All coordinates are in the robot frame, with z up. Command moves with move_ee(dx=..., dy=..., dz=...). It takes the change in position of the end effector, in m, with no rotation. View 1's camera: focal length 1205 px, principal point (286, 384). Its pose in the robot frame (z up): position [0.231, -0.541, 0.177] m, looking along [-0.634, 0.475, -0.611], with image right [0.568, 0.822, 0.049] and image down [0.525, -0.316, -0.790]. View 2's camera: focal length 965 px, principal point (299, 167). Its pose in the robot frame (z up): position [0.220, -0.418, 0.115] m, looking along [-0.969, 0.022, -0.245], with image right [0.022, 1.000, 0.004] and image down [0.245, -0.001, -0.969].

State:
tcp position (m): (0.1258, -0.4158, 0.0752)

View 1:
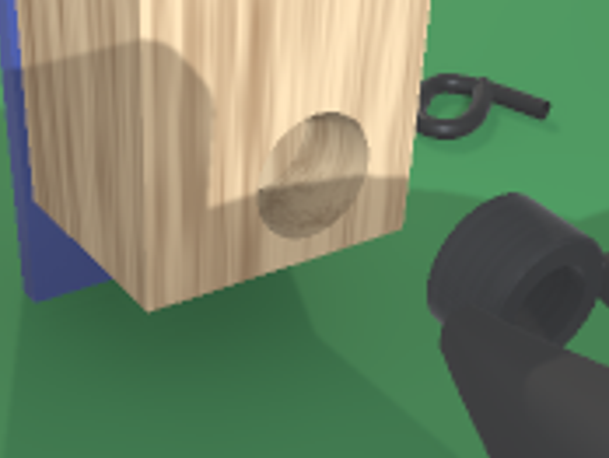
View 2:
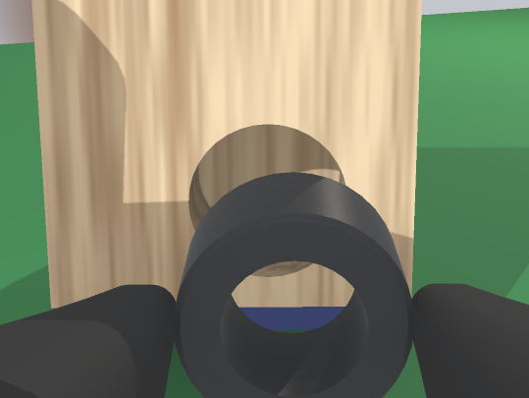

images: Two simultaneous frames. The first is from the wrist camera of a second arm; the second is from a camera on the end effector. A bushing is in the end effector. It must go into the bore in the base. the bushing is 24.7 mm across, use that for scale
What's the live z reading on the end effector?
0.0752 m
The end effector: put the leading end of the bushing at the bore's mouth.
move_ee(dx=-0.0428, dy=-0.0032, dz=-0.0038)
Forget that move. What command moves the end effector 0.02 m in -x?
move_ee(dx=-0.0200, dy=0.0000, dz=0.0000)
